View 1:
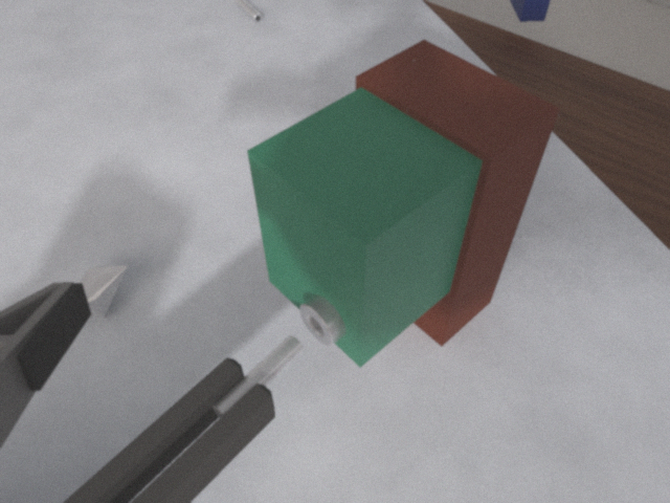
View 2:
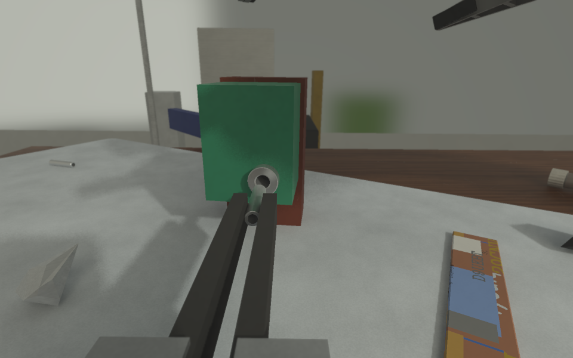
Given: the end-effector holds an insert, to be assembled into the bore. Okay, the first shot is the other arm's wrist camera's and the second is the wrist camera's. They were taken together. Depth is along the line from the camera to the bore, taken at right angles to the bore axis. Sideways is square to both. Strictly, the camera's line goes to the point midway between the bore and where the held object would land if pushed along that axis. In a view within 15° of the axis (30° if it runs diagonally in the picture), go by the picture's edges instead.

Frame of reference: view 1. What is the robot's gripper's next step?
Tilt the insert's back end 5° up in the image and 3° away from the camera, pivoting on its tip. Move the insert 0.6 mm up in the image and 1.5 mm towards the camera. Then push it straight in.
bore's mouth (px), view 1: (315, 326)
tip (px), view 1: (296, 343)
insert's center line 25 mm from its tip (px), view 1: (230, 405)
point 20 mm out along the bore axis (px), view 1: (259, 368)
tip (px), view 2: (259, 191)
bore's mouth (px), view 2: (262, 182)
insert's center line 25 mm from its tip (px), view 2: (253, 215)
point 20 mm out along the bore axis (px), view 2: (253, 198)
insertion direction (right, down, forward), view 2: [0.11, -0.32, 0.94]
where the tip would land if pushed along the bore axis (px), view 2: (262, 185)
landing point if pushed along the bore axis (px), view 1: (315, 328)
